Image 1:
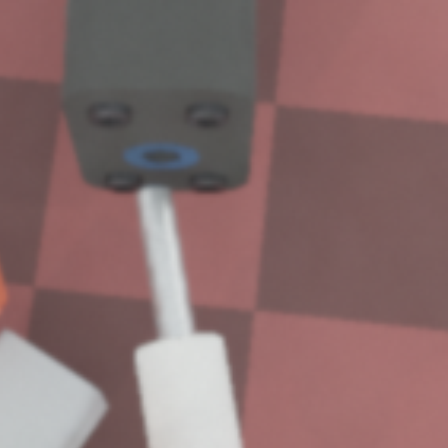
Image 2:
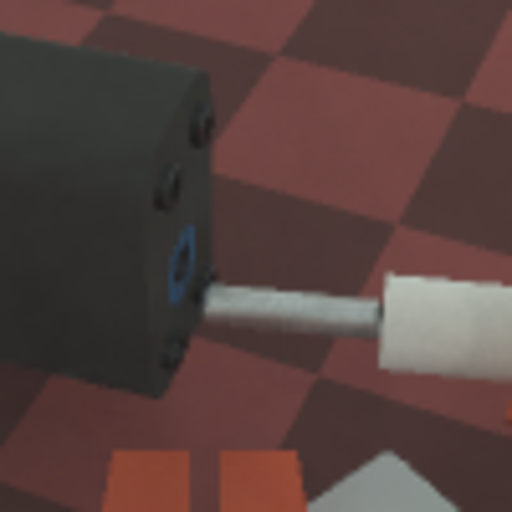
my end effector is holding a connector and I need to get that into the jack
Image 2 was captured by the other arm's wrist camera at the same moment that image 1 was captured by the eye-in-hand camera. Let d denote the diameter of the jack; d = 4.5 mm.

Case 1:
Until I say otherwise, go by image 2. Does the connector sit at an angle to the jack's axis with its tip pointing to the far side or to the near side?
near side
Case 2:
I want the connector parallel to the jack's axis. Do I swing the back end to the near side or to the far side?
near side
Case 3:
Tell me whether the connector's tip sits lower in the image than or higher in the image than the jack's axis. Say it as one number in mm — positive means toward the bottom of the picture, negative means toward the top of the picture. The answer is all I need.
3.3
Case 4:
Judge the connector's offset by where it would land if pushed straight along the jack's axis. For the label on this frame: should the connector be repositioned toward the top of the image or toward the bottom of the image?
Top
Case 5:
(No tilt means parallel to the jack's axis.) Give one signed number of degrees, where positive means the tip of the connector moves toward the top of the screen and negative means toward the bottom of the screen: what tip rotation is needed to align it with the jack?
7
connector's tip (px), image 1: (152, 188)
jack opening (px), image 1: (161, 156)
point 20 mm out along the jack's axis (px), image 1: (158, 337)
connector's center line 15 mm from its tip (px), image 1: (174, 319)
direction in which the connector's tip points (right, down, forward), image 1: [-0.17, -0.94, 0.30]
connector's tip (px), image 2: (202, 303)
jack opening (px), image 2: (181, 264)
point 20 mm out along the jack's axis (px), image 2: (377, 307)
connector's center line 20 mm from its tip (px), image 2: (402, 323)
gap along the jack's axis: 2.5 mm
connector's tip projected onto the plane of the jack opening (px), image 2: (179, 297)
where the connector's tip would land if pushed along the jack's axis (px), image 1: (153, 167)
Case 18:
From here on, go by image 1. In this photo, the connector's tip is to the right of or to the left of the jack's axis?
left
